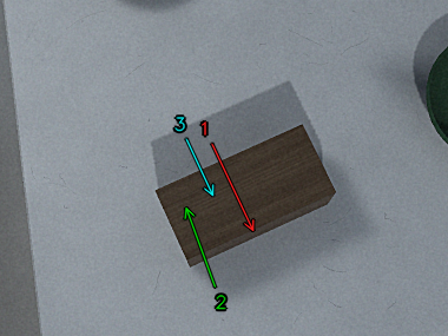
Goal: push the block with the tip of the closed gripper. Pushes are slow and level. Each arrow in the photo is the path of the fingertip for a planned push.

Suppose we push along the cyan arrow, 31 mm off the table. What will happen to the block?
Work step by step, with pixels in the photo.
The push goes from (186, 139) to (212, 195).
In the photo, it goes mostly down.
The center of mass is at (244, 197).
The push's line passes left of the center of mass.
Pushing down, left of the center of mass, turns it counterclockwise.
Answer: It slides, and turns counterclockwise by about 15° (seen from above).
